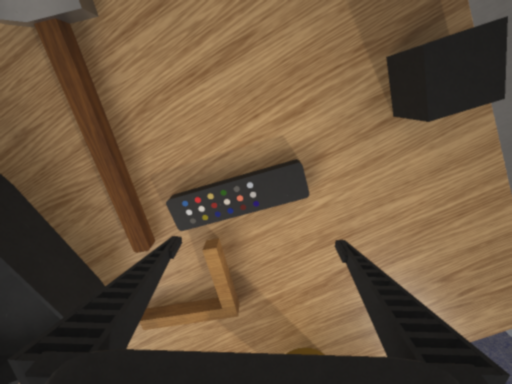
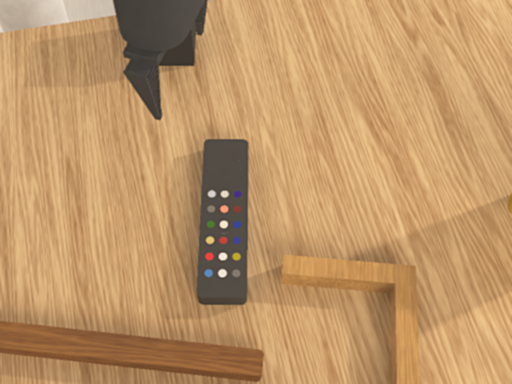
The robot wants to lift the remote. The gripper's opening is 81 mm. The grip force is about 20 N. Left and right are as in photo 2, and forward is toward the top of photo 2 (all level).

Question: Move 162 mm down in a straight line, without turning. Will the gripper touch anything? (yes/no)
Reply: yes
